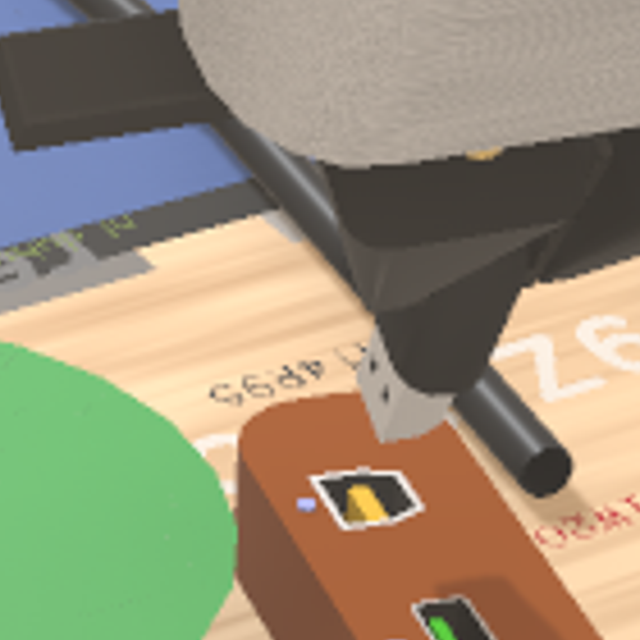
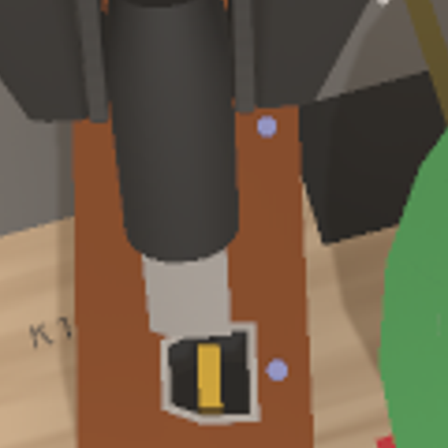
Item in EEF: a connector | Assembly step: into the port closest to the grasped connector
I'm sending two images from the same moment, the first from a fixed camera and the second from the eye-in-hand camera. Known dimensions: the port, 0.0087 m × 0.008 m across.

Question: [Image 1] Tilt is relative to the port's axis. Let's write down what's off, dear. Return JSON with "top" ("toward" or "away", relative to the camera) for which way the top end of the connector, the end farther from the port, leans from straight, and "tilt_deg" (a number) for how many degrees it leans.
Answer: {"top": "toward", "tilt_deg": 25}

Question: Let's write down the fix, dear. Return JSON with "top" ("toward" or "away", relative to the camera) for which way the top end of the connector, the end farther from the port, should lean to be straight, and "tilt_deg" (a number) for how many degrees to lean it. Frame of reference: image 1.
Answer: {"top": "away", "tilt_deg": 25}

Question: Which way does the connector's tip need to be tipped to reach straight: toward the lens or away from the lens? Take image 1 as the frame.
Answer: Toward the lens, by 25°.

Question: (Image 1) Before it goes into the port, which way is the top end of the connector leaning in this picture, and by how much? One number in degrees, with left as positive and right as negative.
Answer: -11°

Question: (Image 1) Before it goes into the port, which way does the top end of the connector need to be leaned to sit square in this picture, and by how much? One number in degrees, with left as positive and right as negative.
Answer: 11°

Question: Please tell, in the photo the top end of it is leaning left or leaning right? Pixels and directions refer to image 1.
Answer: right

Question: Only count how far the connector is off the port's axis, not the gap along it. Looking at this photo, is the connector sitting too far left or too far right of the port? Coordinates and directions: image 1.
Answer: It's sitting too far right.

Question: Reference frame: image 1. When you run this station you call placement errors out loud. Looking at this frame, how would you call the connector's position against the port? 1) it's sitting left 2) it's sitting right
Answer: 2

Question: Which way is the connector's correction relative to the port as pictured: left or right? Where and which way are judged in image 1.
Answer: Left

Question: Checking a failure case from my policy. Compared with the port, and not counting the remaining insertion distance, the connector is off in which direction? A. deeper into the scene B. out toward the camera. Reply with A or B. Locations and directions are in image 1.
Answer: B

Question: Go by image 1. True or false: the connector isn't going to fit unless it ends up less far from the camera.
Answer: False

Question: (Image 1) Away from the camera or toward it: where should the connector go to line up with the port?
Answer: Away from it
